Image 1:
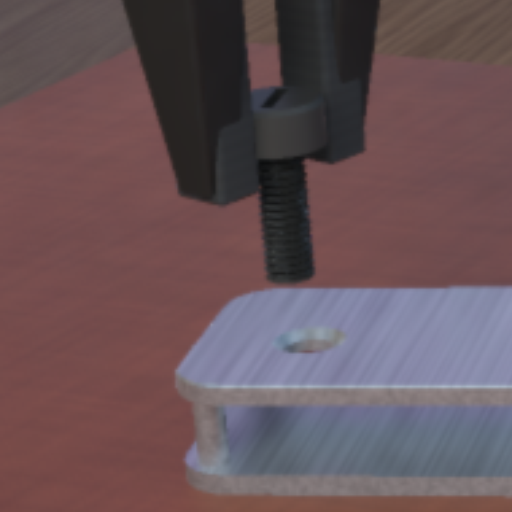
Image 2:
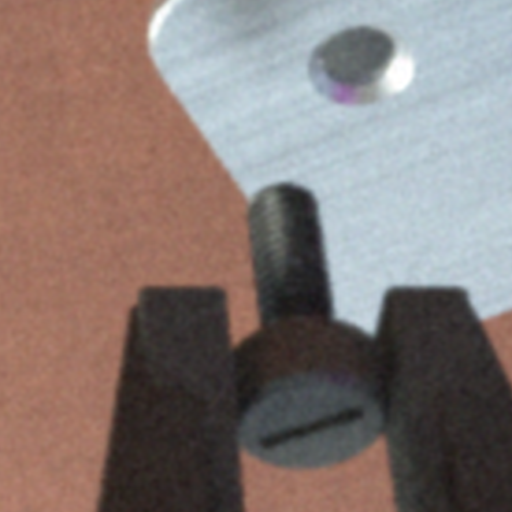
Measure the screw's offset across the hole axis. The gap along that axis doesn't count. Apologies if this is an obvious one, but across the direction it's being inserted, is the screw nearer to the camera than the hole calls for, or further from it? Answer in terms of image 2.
further
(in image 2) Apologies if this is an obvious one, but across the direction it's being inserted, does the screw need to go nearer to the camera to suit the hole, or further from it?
nearer
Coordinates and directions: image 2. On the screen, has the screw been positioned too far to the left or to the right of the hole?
It has been positioned too far to the left.
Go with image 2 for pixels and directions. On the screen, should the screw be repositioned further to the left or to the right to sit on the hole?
It should be repositioned further to the right.
